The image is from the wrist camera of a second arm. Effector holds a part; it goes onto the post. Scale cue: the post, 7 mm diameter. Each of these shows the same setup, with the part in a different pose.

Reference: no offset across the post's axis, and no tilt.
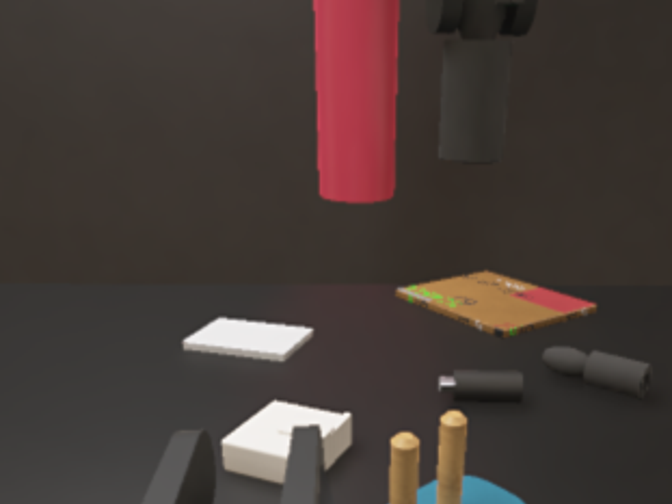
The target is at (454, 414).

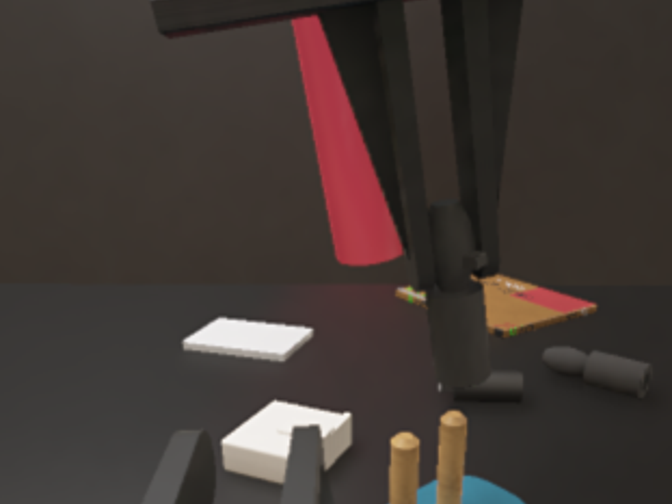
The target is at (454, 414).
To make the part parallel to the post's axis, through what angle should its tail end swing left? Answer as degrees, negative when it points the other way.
-9
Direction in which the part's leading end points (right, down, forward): [0.14, 0.87, 0.46]

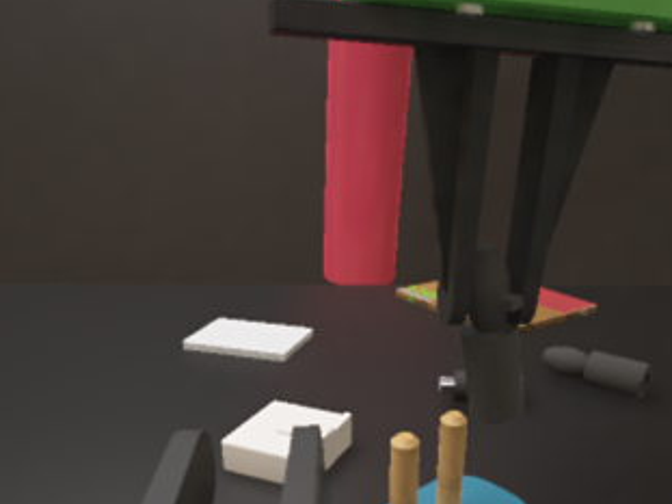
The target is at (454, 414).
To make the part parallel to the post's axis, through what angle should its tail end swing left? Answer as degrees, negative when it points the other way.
-9
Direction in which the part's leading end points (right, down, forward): [0.15, 0.87, 0.46]
